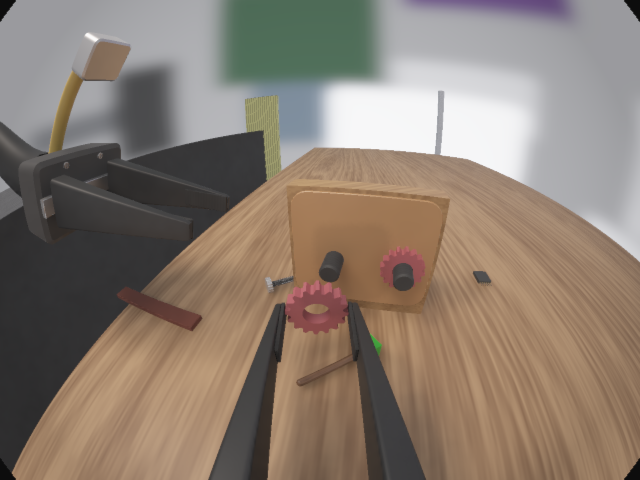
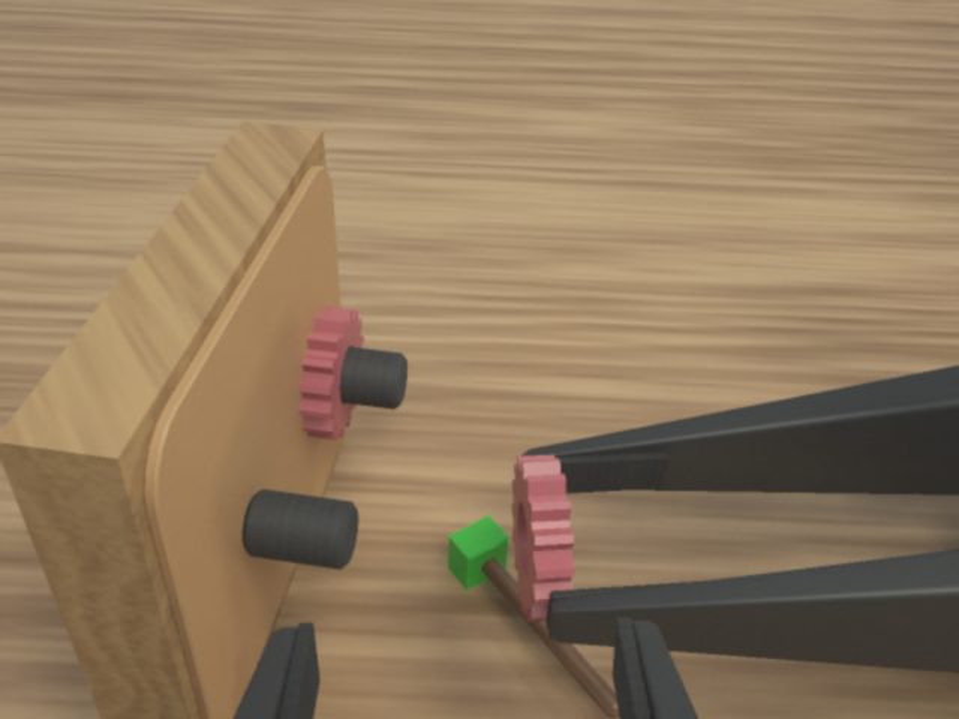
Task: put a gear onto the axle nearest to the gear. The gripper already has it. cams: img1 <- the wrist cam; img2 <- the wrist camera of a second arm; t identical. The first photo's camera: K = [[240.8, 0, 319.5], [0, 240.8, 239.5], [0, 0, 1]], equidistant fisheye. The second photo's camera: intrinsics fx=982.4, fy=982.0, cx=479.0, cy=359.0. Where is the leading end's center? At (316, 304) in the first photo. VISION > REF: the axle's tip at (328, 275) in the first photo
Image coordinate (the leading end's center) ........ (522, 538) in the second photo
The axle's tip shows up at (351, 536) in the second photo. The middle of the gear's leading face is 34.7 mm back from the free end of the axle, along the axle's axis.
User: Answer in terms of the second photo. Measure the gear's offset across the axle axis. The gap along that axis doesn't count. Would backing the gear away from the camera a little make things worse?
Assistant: No
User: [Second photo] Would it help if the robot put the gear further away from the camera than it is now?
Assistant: Yes
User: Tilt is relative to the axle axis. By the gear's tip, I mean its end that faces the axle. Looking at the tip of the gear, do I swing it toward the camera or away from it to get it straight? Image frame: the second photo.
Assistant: Away
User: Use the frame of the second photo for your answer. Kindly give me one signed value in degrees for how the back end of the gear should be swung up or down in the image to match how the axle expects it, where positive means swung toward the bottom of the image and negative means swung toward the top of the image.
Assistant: +11°
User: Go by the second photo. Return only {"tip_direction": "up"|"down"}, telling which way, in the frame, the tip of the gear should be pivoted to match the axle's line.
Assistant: {"tip_direction": "up"}
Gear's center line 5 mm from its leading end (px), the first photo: (316, 311)
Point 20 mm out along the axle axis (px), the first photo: (321, 294)
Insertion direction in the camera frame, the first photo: [0.25, -0.45, 0.86]
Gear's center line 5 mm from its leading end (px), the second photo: (547, 536)
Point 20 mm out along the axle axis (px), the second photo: (448, 550)
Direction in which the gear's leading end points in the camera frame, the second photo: [-0.99, 0.04, -0.10]
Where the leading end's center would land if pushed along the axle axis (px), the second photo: (351, 514)
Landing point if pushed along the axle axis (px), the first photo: (330, 268)
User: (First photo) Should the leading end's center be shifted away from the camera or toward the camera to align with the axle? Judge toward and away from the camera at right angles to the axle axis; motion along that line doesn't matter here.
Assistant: Away
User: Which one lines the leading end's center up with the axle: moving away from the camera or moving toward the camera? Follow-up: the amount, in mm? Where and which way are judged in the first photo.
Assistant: Away, 5 mm
